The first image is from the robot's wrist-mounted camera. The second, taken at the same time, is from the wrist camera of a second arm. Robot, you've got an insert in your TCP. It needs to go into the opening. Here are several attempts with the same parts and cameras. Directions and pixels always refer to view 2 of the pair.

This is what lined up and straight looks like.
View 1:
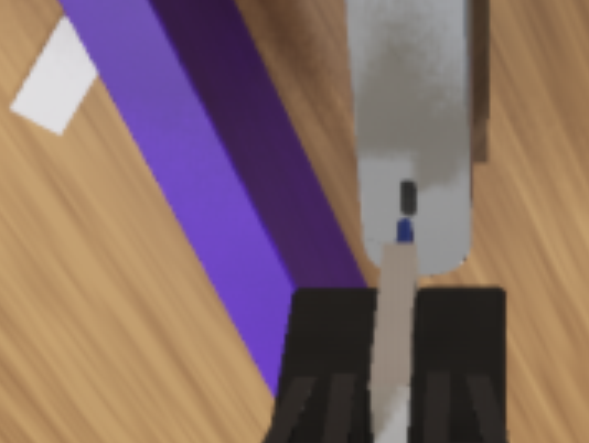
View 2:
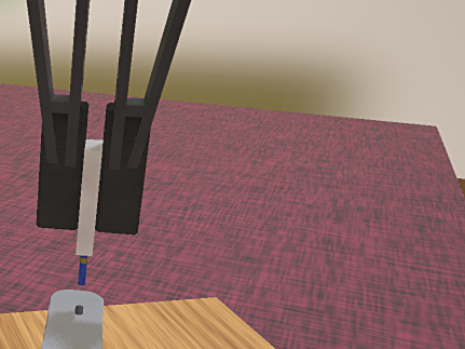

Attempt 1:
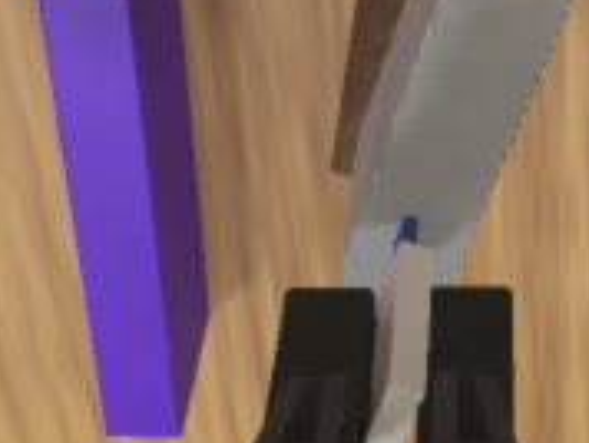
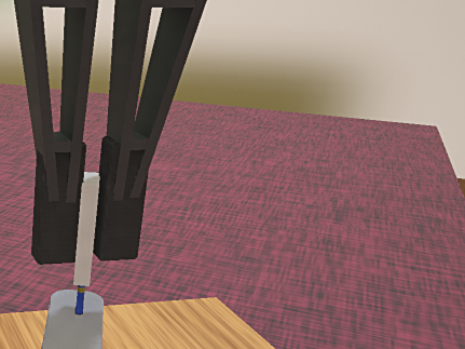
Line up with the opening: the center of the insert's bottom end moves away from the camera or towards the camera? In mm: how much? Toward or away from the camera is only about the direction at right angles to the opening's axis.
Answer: 0.0 mm
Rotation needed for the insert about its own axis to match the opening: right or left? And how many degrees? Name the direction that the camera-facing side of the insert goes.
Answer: 0°
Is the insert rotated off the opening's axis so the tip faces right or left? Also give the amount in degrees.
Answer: 0°
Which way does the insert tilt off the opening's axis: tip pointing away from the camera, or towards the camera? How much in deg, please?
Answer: 0°
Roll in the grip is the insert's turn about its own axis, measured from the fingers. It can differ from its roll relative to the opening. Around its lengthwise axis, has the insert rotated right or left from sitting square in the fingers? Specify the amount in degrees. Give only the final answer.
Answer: Left, 20°
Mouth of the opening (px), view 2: (79, 310)
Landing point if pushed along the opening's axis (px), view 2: (79, 310)
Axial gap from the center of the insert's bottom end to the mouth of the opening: 0.2 mm

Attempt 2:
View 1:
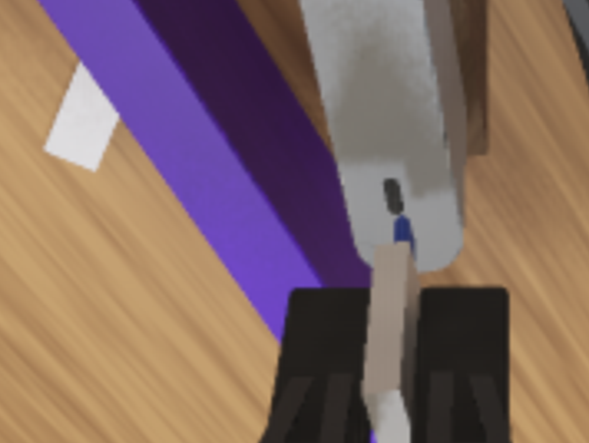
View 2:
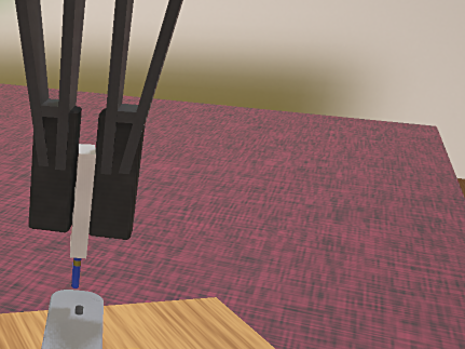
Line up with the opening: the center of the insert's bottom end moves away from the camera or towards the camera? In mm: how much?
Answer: Towards, 1.0 mm
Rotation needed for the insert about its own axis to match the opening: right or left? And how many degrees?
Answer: Left, 3°
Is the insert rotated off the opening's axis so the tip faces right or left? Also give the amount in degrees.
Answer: 0°
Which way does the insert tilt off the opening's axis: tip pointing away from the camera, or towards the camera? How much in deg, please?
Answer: Towards, 2°
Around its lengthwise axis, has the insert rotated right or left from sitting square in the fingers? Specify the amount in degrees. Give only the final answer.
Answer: Right, 10°
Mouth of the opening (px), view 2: (79, 310)
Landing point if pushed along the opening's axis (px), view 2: (73, 307)
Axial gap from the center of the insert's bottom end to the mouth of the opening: 6.8 mm

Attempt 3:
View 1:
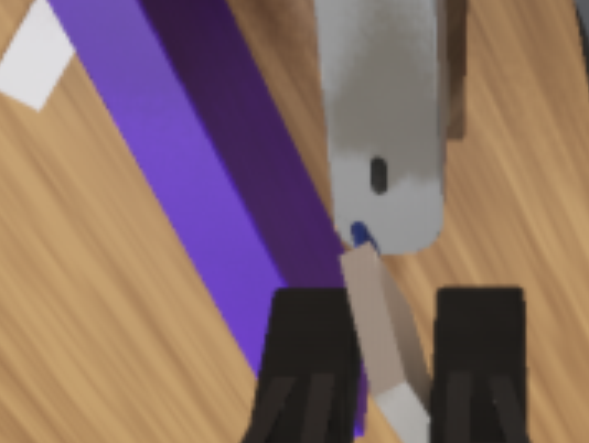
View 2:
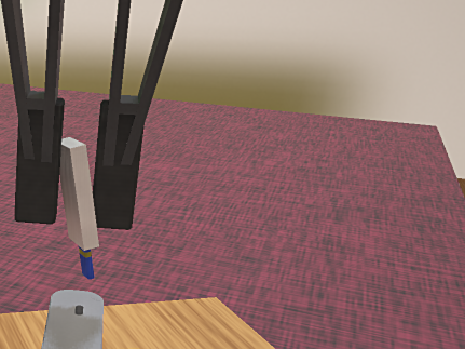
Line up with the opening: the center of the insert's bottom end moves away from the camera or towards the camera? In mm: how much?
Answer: Towards, 3.2 mm
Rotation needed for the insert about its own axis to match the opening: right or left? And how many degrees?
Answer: Left, 23°
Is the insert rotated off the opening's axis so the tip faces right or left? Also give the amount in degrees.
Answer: Right, 12°
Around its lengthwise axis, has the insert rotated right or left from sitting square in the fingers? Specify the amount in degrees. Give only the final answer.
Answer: Right, 23°
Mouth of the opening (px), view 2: (79, 310)
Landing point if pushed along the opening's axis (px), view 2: (85, 305)
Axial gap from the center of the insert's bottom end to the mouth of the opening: 8.7 mm

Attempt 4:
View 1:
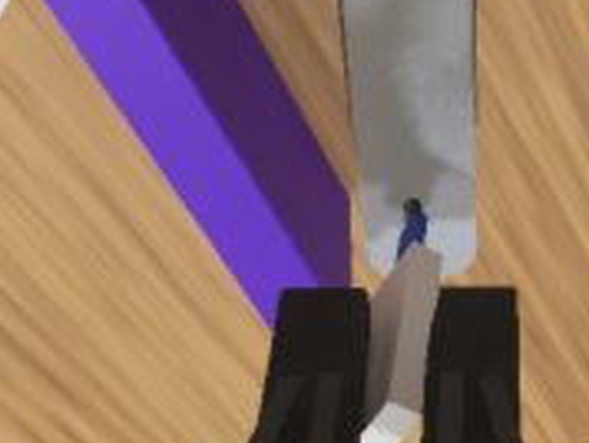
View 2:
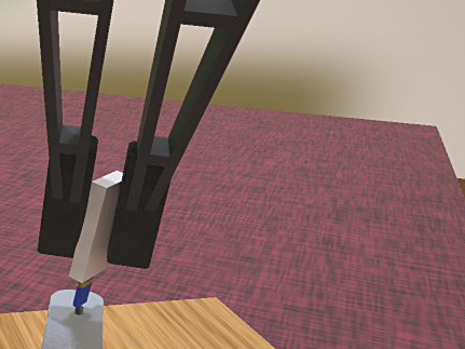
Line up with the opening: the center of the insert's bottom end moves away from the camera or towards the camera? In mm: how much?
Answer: Away, 0.1 mm
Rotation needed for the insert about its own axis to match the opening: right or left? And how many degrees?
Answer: Right, 30°
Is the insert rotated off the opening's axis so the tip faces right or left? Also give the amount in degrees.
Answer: Left, 8°
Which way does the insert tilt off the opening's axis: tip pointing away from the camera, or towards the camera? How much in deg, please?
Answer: Away, 6°
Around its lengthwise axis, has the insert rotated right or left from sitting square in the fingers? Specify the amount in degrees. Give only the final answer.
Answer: Left, 30°
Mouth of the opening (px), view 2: (79, 310)
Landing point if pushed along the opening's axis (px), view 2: (79, 310)
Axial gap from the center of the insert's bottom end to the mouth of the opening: 2.1 mm
